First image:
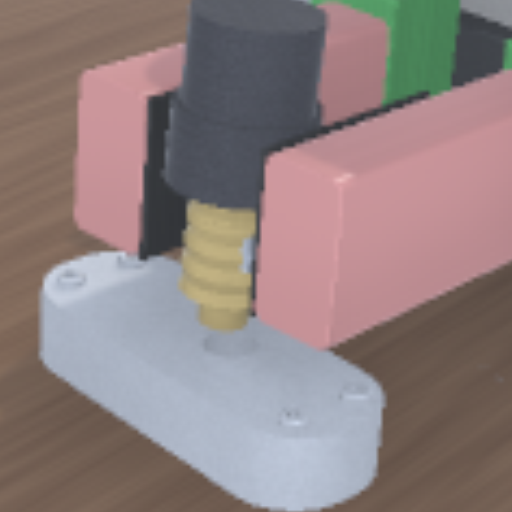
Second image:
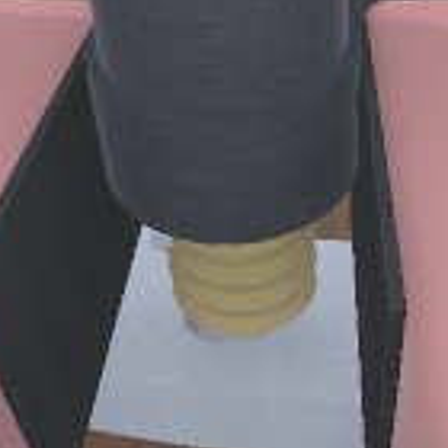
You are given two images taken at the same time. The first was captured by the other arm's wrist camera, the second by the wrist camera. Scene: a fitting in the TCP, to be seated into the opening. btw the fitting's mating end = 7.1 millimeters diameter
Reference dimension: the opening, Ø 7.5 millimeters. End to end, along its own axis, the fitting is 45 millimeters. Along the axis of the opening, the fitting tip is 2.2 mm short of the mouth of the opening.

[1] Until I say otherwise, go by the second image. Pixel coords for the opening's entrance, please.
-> [222, 315]
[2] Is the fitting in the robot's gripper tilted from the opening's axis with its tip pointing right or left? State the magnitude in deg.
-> right, 1°
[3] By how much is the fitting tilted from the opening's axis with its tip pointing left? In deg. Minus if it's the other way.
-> -1
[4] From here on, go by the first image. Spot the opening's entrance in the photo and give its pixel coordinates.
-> [230, 344]
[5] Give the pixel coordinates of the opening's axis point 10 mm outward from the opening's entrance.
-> [235, 278]
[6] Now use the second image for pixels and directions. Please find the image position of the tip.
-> [247, 311]
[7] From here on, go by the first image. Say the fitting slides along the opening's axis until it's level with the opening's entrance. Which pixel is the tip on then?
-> [221, 334]
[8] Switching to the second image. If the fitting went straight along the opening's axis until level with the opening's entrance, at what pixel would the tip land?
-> [249, 324]
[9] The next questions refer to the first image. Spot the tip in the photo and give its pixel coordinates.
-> [222, 320]
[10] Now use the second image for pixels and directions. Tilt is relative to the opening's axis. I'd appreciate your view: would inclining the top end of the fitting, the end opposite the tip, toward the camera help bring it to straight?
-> No
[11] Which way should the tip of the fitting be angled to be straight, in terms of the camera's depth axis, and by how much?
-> Toward the camera, 3°
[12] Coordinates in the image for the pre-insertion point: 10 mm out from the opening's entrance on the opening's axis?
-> [213, 247]
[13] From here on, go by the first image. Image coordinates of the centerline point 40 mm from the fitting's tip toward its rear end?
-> [255, 44]
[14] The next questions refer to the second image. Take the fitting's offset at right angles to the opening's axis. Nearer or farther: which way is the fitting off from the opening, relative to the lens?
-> Nearer
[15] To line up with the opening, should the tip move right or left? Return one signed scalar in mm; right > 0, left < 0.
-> -2.5
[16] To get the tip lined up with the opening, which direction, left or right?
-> left
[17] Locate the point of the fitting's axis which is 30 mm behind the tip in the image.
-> [223, 59]
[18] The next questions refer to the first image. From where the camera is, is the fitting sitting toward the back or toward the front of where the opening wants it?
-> back
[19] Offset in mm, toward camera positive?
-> -2.6 mm
